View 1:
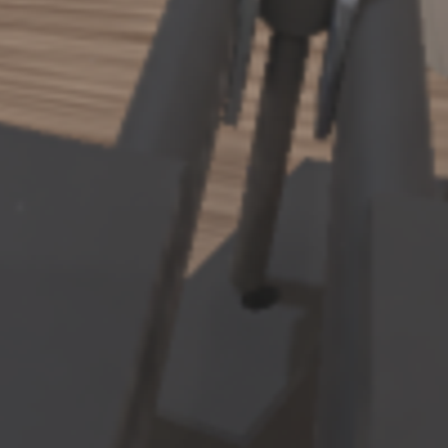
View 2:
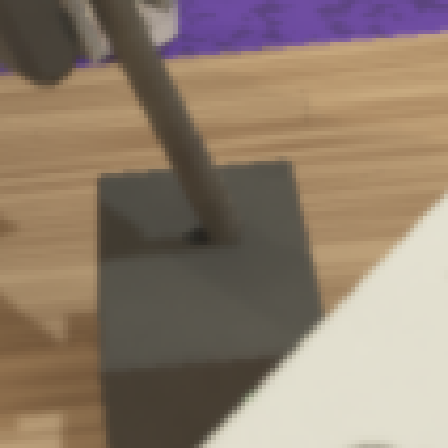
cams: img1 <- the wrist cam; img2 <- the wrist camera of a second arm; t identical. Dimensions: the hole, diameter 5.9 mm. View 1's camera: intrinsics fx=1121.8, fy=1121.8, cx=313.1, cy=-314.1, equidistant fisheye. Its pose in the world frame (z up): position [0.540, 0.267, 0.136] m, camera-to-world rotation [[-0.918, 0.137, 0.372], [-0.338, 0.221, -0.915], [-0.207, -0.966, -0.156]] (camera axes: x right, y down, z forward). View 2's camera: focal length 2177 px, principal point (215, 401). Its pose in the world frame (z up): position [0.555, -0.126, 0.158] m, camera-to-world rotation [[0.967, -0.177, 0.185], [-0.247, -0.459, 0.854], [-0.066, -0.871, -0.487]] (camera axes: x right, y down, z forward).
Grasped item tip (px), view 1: (246, 278)
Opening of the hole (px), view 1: (260, 297)
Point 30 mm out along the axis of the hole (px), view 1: (210, 137)
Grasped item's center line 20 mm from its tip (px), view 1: (265, 179)
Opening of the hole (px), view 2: (201, 235)
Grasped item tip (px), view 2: (226, 232)
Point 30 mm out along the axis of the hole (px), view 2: (186, 37)
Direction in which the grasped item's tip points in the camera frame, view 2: [0.38, 0.71, 0.59]
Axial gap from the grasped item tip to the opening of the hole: 1.2 mm
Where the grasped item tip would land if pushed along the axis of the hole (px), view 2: (227, 239)
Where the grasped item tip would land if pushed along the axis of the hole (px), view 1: (248, 284)

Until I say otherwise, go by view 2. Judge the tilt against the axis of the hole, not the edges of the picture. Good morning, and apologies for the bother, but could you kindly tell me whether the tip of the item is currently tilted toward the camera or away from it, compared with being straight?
Away

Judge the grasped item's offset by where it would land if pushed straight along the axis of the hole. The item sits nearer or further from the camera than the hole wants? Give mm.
Nearer, 2.0 mm.

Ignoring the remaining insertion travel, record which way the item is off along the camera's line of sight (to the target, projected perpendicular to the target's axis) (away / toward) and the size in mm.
Toward, 2.0 mm
